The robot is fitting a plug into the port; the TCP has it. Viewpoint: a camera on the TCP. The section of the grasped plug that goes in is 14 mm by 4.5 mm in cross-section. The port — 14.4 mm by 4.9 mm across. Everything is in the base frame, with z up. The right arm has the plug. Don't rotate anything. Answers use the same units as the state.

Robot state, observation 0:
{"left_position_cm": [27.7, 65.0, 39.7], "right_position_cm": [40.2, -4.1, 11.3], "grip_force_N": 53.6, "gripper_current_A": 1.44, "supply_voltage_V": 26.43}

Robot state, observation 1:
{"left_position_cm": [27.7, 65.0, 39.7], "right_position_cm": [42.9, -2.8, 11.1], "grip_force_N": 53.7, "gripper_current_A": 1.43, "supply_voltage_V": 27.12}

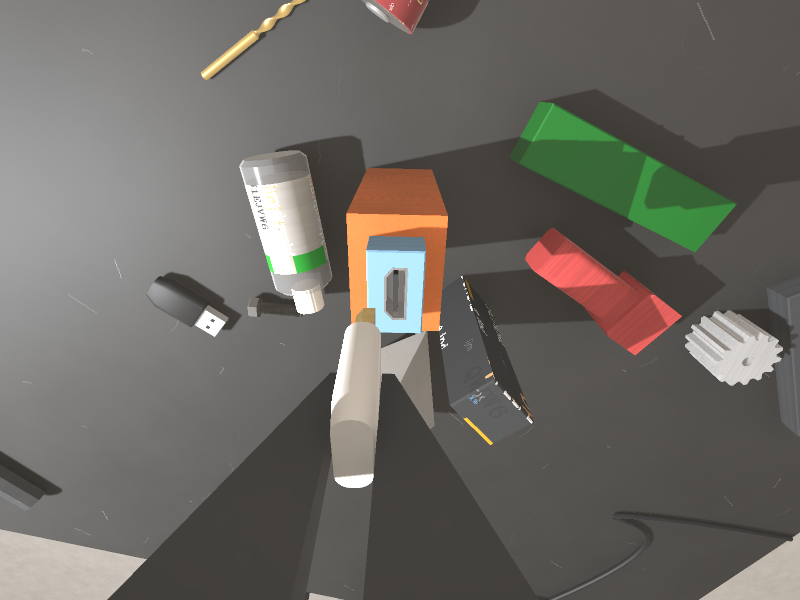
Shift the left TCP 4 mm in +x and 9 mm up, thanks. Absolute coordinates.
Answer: [28.1, 65.0, 40.6]

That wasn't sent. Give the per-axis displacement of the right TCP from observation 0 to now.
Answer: [2.7, 1.3, -0.2]

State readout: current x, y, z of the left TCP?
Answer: [27.7, 65.0, 39.7]
